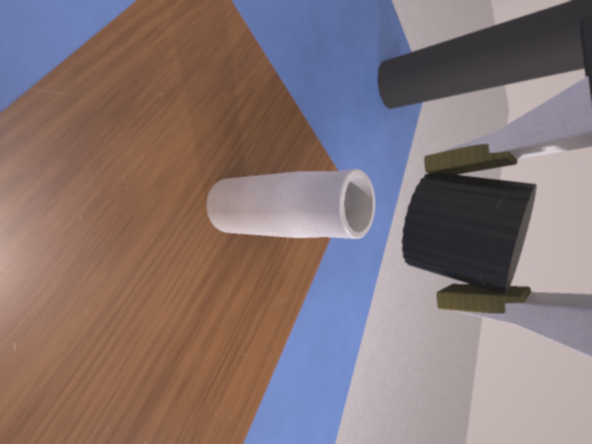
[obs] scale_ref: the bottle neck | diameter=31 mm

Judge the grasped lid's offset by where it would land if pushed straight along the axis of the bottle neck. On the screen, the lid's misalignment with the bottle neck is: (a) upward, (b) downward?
(b) downward

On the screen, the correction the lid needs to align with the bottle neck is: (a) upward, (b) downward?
(a) upward

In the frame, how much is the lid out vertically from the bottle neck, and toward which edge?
6.1 mm, toward the bottom edge

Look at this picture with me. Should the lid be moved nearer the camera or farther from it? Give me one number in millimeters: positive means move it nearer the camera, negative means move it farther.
-5.3 mm

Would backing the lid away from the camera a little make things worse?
No

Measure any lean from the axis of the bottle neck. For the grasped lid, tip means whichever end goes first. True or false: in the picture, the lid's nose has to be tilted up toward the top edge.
False
